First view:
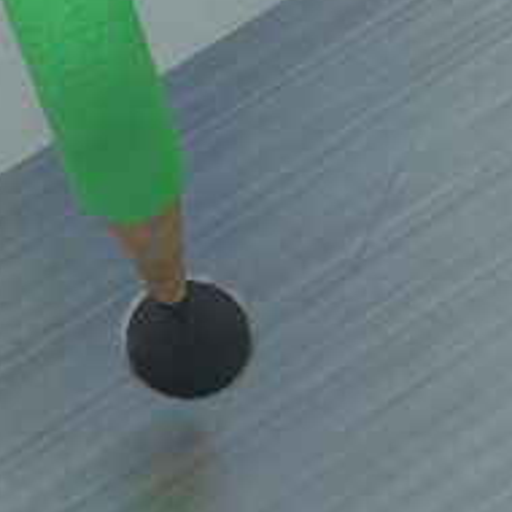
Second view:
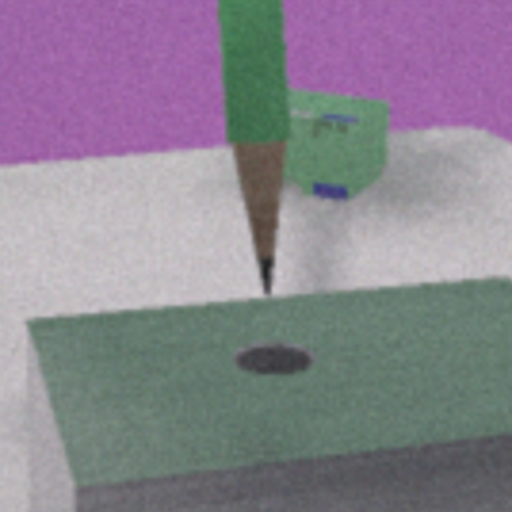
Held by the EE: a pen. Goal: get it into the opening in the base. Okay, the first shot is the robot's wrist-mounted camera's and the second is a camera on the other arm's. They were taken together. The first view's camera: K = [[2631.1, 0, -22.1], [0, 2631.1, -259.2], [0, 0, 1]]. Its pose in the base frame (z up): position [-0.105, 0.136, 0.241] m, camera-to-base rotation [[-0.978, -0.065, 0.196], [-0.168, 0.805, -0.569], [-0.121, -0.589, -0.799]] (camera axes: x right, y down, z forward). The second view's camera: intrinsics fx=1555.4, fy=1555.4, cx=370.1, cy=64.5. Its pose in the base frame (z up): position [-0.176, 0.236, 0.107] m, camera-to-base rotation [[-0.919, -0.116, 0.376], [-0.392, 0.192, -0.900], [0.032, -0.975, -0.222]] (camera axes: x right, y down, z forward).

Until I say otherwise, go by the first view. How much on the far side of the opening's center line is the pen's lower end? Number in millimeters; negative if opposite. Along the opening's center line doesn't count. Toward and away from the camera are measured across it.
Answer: -4.0

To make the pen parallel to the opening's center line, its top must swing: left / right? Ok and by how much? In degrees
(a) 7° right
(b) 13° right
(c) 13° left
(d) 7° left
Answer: a

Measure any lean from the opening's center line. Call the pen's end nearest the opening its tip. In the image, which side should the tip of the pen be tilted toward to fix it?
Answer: Left

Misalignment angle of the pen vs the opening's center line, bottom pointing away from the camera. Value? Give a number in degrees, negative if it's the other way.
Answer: -10
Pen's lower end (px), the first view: (182, 325)
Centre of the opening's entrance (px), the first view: (188, 336)
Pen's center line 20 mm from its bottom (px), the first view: (136, 194)
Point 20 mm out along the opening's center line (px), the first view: (174, 241)
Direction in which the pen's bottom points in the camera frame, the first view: [0.25, 0.69, 0.68]
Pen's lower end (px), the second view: (267, 294)
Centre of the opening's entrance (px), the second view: (274, 357)
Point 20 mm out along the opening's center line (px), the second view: (276, 231)
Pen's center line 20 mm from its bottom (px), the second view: (259, 159)
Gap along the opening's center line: 11.6 mm
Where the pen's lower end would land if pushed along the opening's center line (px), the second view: (266, 368)
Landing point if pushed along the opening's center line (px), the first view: (190, 377)
